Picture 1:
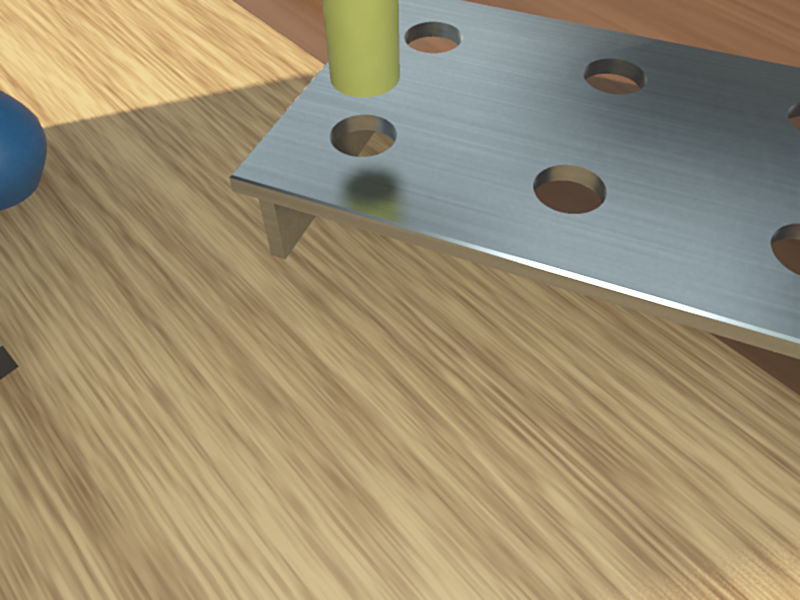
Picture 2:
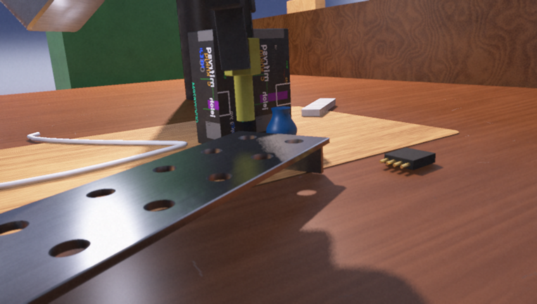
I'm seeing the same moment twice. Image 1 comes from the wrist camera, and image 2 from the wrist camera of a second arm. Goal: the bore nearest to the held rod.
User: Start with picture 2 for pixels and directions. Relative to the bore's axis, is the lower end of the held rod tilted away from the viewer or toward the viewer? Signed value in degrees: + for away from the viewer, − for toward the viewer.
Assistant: 0.0

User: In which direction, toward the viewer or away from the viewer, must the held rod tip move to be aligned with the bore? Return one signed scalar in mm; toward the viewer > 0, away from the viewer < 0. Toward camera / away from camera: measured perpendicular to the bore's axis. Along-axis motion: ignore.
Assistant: -0.9

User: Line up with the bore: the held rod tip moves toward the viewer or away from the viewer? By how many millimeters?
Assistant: Away, 0.9 mm
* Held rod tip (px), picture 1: (365, 76)
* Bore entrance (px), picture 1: (363, 135)
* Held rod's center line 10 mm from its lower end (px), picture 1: (361, 16)
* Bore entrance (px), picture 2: (247, 137)
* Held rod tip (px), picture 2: (245, 119)
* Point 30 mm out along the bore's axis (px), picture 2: (244, 88)
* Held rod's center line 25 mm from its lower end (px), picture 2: (243, 78)
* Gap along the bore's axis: 11.2 mm
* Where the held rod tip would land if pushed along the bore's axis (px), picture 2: (247, 137)
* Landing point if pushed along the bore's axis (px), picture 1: (368, 135)
